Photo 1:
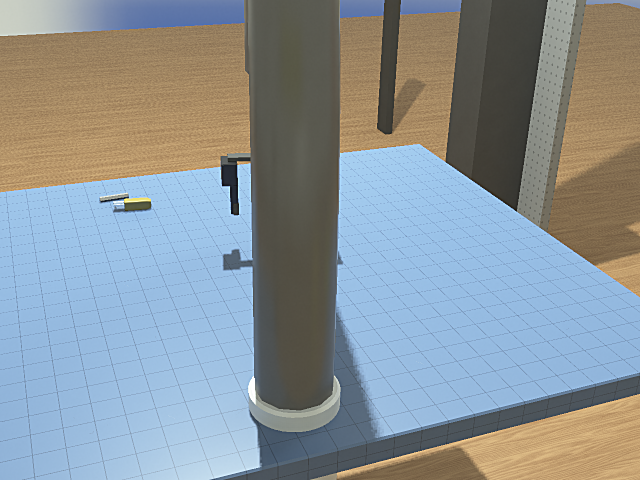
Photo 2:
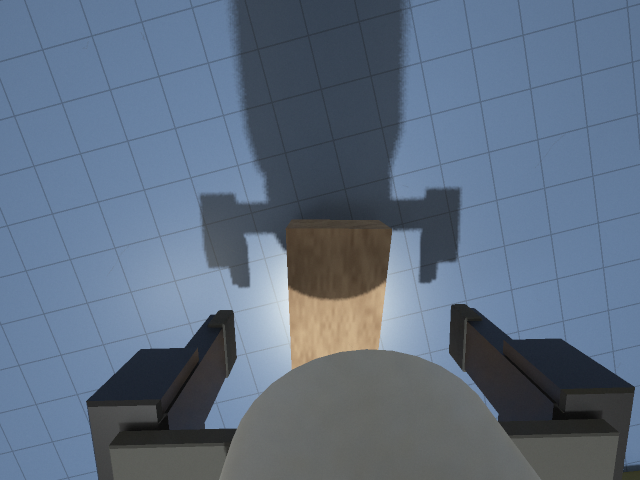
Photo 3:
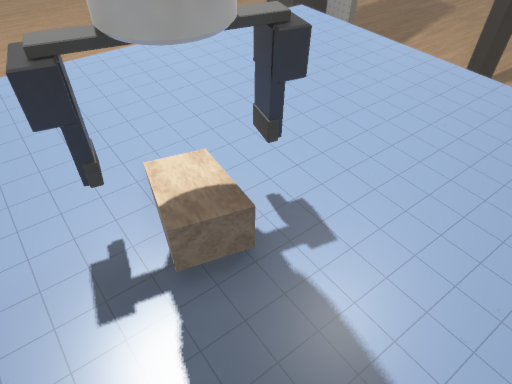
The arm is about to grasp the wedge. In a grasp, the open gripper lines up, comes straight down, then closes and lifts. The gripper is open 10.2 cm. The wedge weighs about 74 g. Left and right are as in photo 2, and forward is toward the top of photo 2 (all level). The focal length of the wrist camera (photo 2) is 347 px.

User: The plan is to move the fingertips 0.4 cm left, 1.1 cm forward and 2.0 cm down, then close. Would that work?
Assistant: No

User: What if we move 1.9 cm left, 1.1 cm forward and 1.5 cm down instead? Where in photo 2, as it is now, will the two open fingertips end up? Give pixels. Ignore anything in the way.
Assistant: (205, 301) and (403, 296)

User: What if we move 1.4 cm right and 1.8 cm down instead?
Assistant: (269, 319) and (463, 314)

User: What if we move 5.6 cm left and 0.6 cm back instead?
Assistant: (119, 347) and (332, 342)

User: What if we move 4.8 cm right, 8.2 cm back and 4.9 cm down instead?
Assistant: (331, 418) and (485, 414)

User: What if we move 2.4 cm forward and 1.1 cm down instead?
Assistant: (238, 280) and (444, 274)
